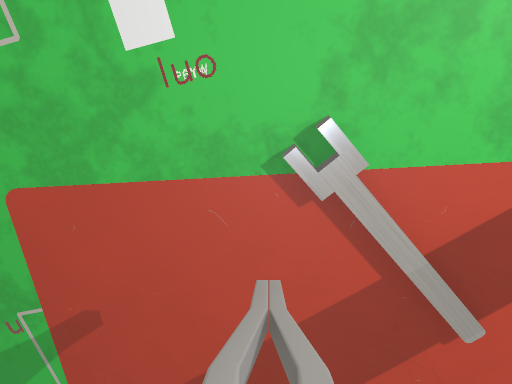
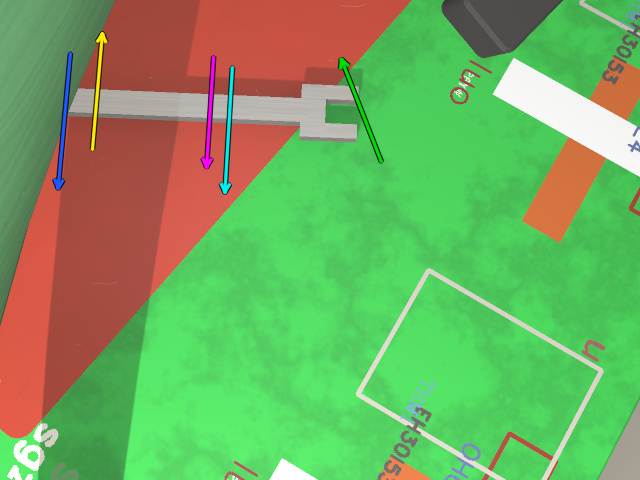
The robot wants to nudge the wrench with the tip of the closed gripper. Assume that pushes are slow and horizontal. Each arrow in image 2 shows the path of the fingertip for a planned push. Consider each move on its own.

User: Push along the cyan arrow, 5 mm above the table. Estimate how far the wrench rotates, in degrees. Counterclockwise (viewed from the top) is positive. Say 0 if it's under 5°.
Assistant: -33

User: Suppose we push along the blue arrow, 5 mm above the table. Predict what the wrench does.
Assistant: It slides, and turns counterclockwise by about 25° (seen from above).

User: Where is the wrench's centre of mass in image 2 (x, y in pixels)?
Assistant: (223, 108)

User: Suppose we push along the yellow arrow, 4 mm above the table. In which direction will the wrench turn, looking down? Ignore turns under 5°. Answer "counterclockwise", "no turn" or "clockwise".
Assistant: clockwise
